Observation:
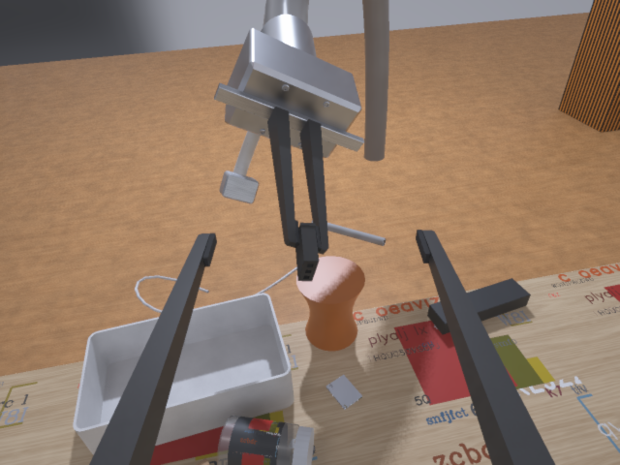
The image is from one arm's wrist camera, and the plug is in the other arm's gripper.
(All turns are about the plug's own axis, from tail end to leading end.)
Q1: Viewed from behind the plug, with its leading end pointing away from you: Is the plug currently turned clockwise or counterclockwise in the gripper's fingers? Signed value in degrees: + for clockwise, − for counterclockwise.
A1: 17
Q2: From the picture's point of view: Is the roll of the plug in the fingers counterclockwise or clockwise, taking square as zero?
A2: Counterclockwise
